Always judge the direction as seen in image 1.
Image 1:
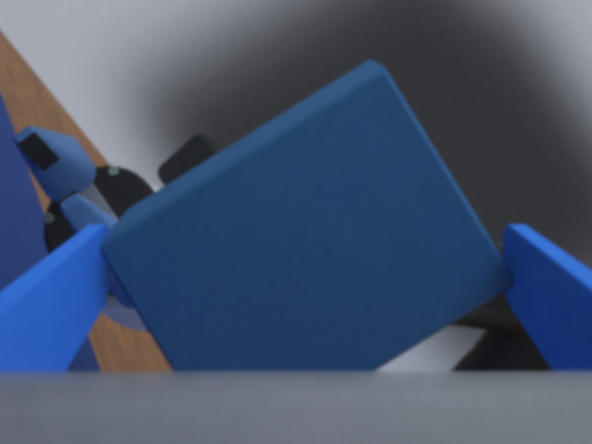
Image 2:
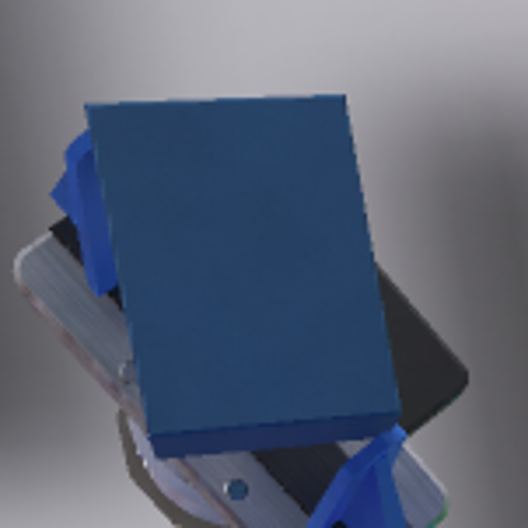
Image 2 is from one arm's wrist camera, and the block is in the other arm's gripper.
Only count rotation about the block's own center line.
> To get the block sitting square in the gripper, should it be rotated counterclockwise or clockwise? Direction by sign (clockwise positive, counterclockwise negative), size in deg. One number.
31.7
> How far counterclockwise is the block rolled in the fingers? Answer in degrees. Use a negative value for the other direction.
31.7
